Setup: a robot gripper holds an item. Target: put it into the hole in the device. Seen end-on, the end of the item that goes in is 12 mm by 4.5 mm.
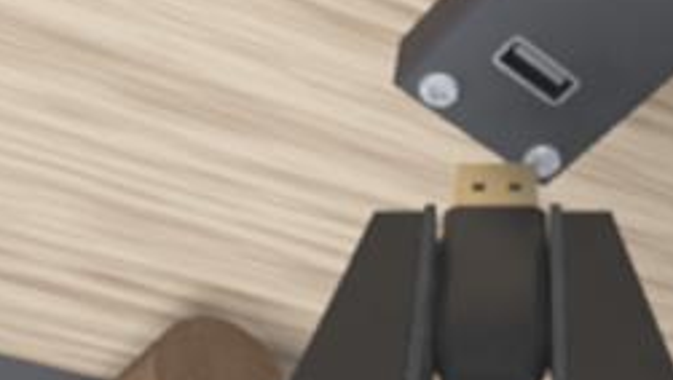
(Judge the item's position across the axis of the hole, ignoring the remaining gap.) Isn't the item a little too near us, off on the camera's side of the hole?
No
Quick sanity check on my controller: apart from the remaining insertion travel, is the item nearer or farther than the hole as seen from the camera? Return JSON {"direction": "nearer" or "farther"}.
{"direction": "farther"}
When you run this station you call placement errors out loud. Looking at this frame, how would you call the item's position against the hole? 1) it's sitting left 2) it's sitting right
1
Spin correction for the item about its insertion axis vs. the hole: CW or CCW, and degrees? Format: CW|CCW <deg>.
CW 41
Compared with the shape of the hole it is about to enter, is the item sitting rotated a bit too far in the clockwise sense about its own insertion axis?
No
